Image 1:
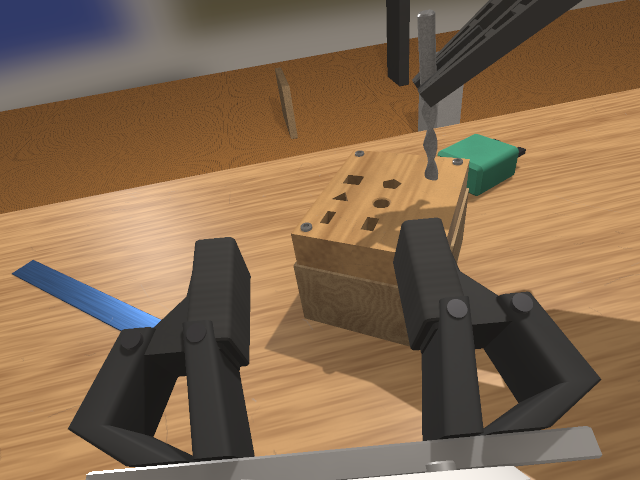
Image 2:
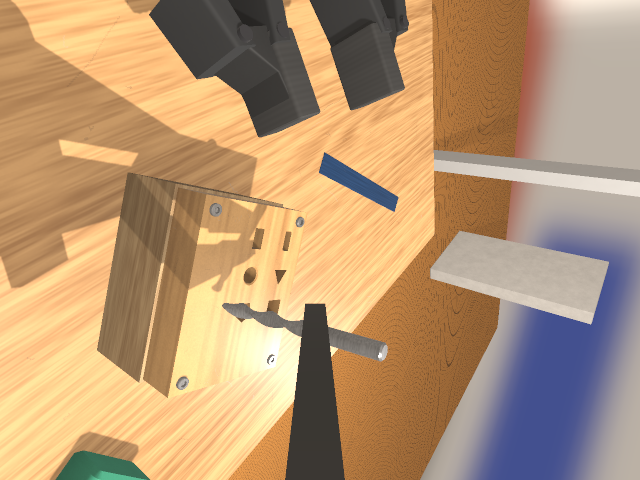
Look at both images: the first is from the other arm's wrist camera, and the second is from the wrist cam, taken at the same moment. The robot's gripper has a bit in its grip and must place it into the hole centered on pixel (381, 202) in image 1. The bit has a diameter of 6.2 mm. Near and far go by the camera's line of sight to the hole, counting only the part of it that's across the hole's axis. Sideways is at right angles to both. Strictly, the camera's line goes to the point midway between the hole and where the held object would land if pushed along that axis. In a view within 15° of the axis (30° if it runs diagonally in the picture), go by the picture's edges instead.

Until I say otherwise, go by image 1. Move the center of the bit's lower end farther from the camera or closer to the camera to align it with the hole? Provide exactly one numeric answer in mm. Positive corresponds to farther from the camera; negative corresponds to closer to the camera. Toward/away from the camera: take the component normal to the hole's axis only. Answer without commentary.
-4.6
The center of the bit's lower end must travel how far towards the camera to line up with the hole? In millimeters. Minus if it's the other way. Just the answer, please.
4.6
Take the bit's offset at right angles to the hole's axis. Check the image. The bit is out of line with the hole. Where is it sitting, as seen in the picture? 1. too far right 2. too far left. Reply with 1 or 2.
1
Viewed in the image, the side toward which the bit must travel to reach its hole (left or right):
Left
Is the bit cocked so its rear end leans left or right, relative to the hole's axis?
Left
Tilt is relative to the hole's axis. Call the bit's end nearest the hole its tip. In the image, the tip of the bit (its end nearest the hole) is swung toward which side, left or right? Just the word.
right
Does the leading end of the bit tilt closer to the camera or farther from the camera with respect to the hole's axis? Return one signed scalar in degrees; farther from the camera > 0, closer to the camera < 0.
4.6
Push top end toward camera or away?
away
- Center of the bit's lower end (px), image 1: [431, 178]
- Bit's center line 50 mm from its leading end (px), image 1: [427, 71]
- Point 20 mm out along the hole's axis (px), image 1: [380, 166]
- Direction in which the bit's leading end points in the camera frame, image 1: [0.21, 0.74, 0.64]
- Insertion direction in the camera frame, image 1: [0.12, 0.79, 0.60]
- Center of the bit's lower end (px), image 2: [227, 306]
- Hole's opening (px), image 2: [250, 275]
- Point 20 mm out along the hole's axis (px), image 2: [282, 287]
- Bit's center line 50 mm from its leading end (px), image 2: [329, 336]
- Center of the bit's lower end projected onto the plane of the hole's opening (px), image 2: [211, 298]
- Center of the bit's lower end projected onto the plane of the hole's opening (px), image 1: [430, 197]
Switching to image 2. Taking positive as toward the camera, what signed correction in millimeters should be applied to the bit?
-17.0 mm
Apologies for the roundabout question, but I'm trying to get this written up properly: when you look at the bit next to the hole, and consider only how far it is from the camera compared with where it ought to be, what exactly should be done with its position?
Move it farther from the camera
